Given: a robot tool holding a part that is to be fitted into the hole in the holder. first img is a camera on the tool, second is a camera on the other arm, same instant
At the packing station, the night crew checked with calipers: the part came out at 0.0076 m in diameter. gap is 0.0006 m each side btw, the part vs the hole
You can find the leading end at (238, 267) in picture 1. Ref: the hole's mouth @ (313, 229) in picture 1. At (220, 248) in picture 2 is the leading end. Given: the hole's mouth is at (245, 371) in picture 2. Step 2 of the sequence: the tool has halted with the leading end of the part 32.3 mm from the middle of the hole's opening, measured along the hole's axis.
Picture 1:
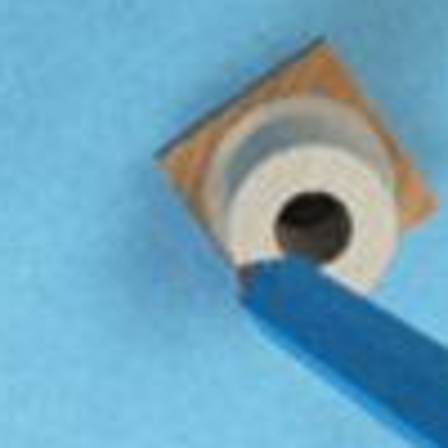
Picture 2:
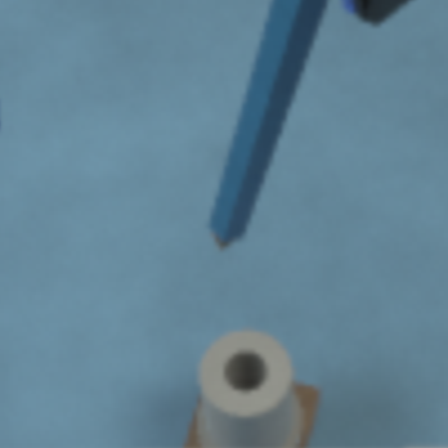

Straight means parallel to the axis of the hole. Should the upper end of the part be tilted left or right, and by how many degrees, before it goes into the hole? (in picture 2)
Left, 8.6 degrees
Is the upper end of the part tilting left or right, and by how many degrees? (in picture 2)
Right, 8.6 degrees
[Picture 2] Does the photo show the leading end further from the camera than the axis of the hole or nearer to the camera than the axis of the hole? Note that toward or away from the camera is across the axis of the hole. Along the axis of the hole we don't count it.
Further
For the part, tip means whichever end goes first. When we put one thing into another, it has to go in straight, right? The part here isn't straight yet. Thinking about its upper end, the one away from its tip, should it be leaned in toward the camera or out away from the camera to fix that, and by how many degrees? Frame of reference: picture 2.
Out away from the camera, 11.3 degrees.
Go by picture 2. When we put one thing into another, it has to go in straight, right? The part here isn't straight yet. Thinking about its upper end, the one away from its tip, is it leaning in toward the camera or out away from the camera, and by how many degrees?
In toward the camera, 11.3 degrees.
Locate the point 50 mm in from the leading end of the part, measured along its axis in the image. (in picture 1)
(430, 397)
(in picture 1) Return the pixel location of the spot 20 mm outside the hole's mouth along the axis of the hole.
(327, 268)
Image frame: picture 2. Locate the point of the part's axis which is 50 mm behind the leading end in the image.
(258, 130)
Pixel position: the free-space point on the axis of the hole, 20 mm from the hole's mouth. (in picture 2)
(242, 323)
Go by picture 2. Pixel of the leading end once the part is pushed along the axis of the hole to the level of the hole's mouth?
(228, 330)
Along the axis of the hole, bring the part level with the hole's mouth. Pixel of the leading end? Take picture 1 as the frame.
(227, 203)
